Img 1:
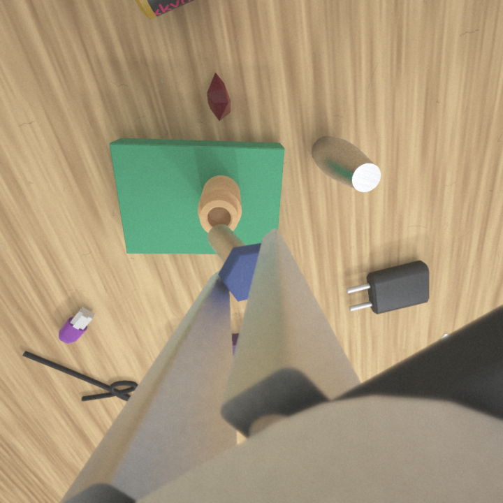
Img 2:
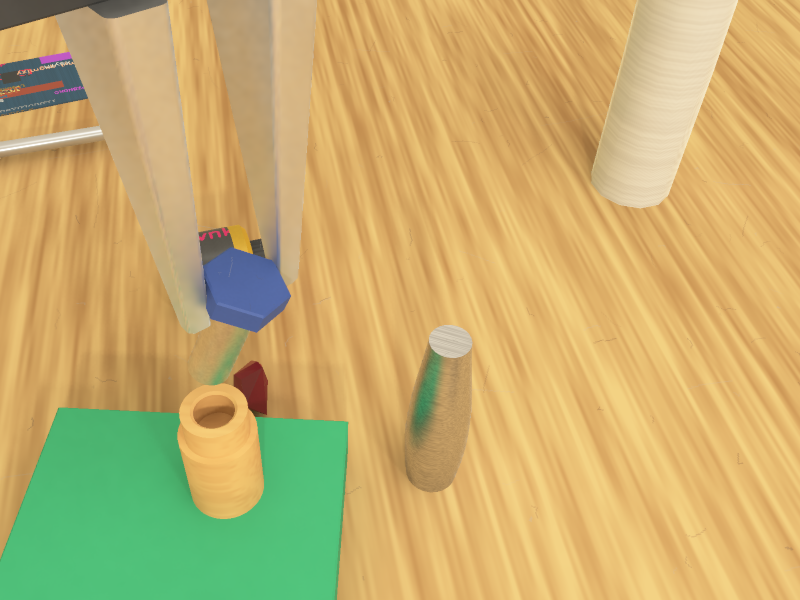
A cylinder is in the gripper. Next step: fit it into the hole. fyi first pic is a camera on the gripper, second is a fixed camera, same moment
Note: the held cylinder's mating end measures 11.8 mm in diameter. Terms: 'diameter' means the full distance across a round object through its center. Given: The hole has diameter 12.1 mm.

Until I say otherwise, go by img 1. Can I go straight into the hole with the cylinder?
No. Swing the cylinder's rear end 21° left, pivoting on its tip. Move the cylinder 1.1 mm left. Then guide it straight in.
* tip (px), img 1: (219,236)
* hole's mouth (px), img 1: (219,218)
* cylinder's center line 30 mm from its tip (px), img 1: (245,267)
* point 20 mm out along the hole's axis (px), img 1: (217,234)
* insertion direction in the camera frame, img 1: [-0.06, -0.46, 0.89]
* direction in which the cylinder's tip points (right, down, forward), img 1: [-0.41, -0.43, 0.80]
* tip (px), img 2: (208,367)
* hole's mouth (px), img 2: (213,409)
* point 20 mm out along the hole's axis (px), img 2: (205,366)
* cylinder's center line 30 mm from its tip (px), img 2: (238,299)
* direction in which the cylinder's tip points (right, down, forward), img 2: [-0.41, 0.62, 0.67]
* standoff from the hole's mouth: 20.4 mm
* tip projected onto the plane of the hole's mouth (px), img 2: (216,411)
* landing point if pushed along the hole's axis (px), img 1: (221,219)
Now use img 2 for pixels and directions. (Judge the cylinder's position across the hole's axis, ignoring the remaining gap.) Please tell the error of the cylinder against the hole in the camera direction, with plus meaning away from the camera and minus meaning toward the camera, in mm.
-0.9 mm
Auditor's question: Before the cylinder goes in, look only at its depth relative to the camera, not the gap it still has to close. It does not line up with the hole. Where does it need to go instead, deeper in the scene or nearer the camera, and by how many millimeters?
Deeper in the scene, 0.9 mm
